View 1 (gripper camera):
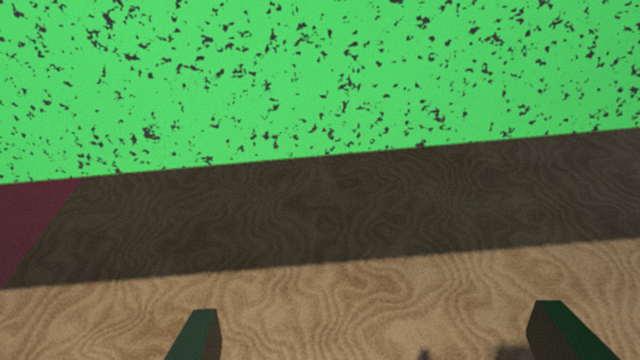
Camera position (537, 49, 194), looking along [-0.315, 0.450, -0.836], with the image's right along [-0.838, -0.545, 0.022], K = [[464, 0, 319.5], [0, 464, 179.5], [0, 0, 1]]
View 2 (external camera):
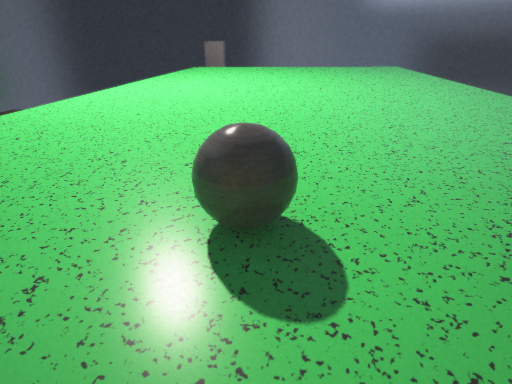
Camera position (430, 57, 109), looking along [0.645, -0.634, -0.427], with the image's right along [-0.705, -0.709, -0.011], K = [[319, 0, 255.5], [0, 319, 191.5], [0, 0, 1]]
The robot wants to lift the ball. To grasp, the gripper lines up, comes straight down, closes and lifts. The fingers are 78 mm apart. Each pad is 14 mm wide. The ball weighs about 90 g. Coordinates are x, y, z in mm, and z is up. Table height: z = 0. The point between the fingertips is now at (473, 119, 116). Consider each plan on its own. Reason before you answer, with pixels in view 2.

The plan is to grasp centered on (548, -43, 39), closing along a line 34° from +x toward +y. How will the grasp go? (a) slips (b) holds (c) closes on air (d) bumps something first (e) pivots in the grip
Open fingertips: (167, 182) and (310, 193)
Their height above the table: 39 mm
Way in: clear.
The fingers overlap it by 15 mm from their tips.
They meet a corner or a slope.
That's too steep for friction to hold.
Answer: a

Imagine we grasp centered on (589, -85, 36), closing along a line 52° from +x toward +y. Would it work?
Open fingertips: (184, 160) and (295, 154)
Their height above the table: 36 mm
Way in: clear.
The fingers overlap it by 23 mm from their tips.
They meet a corner or a slope.
That's too steep for friction to hold.
Answer: No.

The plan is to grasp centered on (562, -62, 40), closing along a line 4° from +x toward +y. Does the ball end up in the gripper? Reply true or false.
Open fingertips: (200, 157) and (297, 188)
Their height above the table: 40 mm
Way in: clear.
The fingers overlap it by 26 mm from their tips.
Width at the pads: 63 mm
Once gripped, the pads press on it about 10° from head-on.
Weight: about 90 g
Center of mass: (245, 176), 7 mm horizontally from the middle of where it's gripped
The pads can hold that.
Answer: true

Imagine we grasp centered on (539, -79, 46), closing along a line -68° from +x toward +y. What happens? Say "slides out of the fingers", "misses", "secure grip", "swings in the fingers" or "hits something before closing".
Open fingertips: (266, 189) and (309, 144)
Their height above the table: 46 mm
Way in: clear.
The fingers overlap it by 9 mm from their tips.
They meet a corner or a slope.
That's too steep for friction to hold.
Answer: slides out of the fingers
